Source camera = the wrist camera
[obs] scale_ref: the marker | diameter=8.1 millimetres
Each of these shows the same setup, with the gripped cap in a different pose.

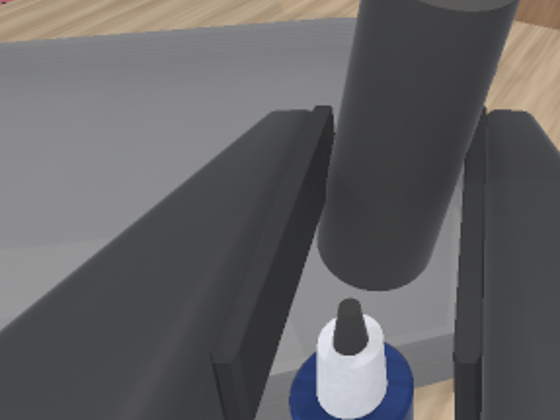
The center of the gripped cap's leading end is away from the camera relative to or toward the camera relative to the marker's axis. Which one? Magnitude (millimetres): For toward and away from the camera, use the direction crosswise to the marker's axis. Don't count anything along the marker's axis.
0.1 mm away

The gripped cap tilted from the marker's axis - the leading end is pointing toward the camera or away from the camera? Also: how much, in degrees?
11° away

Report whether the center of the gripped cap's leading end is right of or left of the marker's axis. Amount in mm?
3.0 mm right
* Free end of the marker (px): [349, 307]

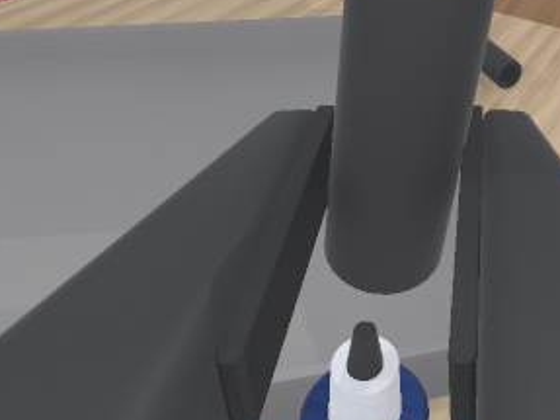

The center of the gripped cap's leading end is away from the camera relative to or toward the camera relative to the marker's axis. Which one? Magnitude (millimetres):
3.0 mm away

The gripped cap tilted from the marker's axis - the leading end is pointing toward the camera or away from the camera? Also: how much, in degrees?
5° away

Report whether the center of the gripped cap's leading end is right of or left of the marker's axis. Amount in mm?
2.0 mm right
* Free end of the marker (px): [364, 330]
